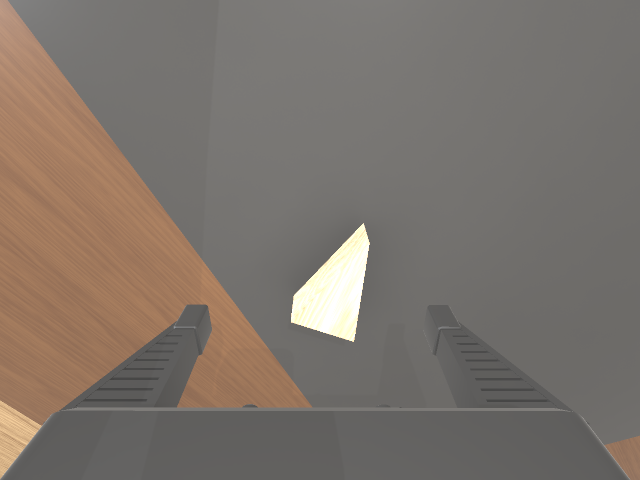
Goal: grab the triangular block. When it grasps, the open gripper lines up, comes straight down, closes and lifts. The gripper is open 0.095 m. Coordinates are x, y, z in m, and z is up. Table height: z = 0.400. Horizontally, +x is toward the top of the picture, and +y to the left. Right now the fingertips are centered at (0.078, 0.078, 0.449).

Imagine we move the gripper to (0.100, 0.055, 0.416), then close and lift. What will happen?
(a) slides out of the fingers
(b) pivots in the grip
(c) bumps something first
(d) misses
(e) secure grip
e

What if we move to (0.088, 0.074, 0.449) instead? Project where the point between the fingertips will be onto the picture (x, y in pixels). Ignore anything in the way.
(326, 300)

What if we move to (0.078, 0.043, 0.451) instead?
(398, 320)

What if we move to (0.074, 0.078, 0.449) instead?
(317, 326)

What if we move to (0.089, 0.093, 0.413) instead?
(289, 256)
